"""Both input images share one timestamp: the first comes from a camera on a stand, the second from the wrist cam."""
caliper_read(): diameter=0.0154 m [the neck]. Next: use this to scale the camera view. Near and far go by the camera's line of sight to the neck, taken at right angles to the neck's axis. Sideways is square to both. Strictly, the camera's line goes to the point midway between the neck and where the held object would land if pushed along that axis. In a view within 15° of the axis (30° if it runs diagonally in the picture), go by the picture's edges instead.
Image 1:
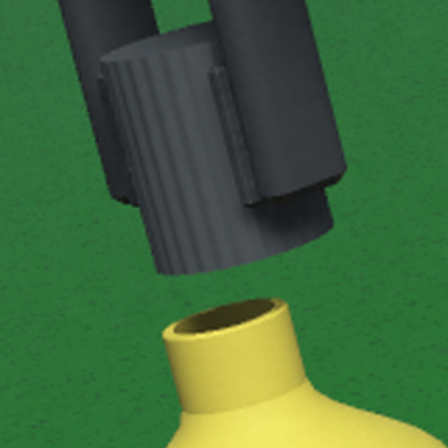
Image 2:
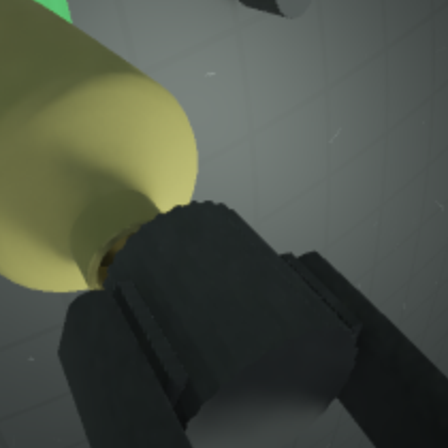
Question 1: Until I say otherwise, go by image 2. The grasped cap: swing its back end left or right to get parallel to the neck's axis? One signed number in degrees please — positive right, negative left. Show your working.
Leading end at [178, 271]
20 mm back along its center line: [247, 372]
If it were straight, that would be at [249, 372]
The difference has a component of 2.0 px left
At about 9.45 px/mm, that's 2.0 / 9.45 = 0.2 mm
Its back end leans asin(0.2 / 20) = 1° that way, so its leading end points right
So: 1
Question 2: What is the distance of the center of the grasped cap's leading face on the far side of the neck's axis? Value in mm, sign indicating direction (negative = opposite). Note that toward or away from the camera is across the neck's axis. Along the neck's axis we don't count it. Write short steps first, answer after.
Image 2: leading end at [178, 271], neck at [137, 266]
Image 1: leading end at [245, 247], neck at [224, 317]
Let g be the gap along the axis, d the offset away from image 2's camera, and s the offset to the right in image 2
s ≈ 4.2 mm
In image 2 it looks 3.9 mm out along the axis: 0.7 g + 0.72 d - 0.03 s = 3.9
In image 1 it looks 7.4 mm out along the axis: 0.98 g - 0.19 d - 0.06 s = 7.4
Solving: g = 7.5 mm, d = -1.7 mm
So: -1.7
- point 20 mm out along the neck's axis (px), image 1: [181, 156]
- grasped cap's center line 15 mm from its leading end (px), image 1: [212, 125]
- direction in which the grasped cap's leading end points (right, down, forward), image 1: [0.25, 0.94, 0.25]
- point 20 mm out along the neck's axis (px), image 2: [195, 358]
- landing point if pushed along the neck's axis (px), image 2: [156, 242]
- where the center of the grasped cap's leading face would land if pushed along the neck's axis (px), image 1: [260, 307]
